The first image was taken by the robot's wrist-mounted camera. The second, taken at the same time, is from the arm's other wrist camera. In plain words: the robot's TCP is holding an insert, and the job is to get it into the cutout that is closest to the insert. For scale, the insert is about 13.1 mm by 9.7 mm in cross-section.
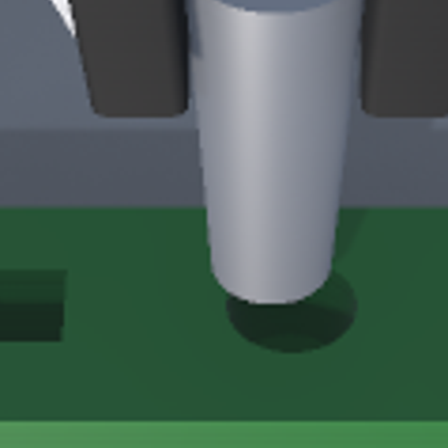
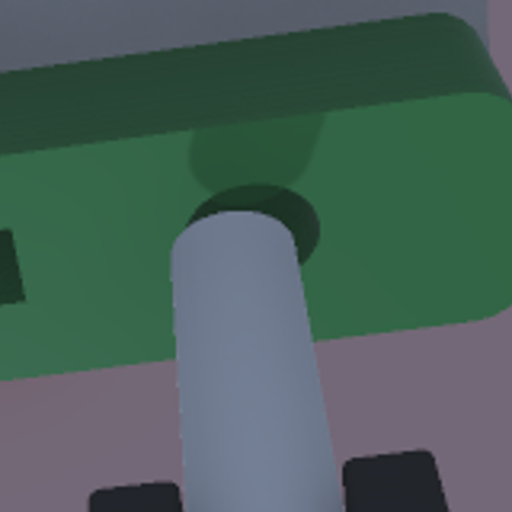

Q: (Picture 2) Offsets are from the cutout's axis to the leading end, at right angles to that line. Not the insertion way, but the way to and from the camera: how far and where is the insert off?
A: 1.7 mm too close to the camera
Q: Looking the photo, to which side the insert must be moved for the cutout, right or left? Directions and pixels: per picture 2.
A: Right
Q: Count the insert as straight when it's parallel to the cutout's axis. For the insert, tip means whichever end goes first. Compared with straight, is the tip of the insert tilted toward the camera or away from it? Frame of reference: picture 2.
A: The tip is tilted 5° toward the camera.
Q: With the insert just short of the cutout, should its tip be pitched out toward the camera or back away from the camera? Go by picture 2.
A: Back away from the camera
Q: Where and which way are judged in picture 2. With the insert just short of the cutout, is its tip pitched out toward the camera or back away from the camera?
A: Out toward the camera
